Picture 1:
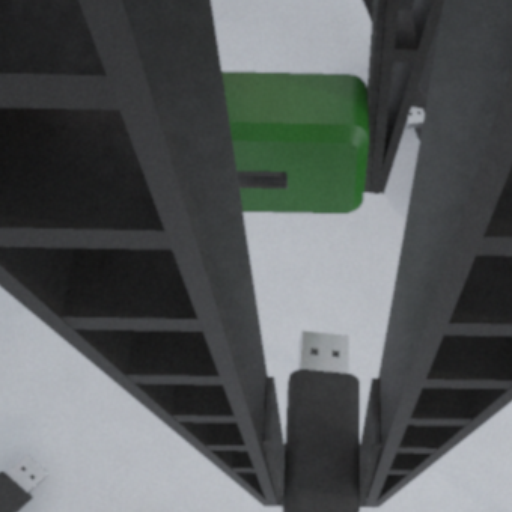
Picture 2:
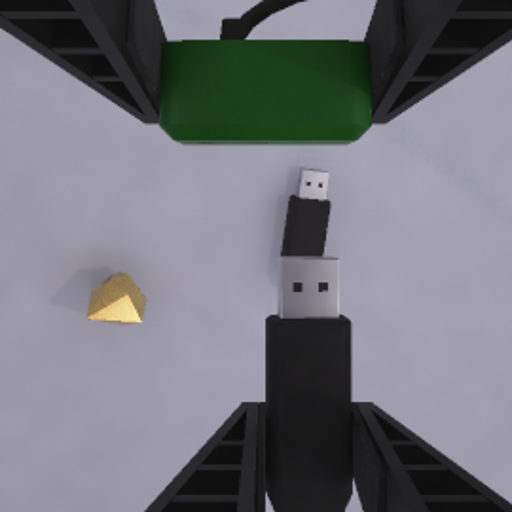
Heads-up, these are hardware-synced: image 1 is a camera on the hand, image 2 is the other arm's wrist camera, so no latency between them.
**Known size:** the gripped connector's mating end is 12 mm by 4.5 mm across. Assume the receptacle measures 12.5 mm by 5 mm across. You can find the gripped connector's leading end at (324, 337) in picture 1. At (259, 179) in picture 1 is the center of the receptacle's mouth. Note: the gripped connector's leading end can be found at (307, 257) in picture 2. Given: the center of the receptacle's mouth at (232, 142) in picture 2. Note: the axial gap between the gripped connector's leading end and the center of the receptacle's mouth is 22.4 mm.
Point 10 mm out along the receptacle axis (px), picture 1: (256, 217)
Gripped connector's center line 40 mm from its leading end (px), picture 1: (321, 490)
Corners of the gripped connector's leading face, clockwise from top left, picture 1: (301, 329), (349, 335), (345, 344), (299, 339)
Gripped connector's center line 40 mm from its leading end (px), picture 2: (308, 462)
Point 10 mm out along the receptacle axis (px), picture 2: (231, 200)
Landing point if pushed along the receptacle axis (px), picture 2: (307, 148)
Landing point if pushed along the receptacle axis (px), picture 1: (325, 261)
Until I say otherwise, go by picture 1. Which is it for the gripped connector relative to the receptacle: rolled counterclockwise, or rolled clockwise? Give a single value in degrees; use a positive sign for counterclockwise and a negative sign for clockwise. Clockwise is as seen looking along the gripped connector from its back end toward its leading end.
-9
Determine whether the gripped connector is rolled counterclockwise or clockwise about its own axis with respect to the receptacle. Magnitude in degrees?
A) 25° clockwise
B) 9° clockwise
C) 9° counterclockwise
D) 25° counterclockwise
B
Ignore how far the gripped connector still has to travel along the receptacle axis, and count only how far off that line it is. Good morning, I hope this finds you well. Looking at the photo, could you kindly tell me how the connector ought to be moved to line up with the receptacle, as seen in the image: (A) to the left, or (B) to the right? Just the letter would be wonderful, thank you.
A
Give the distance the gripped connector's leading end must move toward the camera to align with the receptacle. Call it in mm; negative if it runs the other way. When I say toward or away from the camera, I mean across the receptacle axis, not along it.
26
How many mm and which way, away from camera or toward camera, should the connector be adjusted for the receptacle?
26 mm toward the camera.
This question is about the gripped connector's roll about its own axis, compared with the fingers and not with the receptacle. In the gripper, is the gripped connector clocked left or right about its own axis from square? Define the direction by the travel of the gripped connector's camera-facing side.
Right
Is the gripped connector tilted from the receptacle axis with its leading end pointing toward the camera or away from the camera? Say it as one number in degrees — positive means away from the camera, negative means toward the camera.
1
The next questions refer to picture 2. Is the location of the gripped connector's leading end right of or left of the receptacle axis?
Right
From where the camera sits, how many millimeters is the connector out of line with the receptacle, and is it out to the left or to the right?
14 mm, to the right
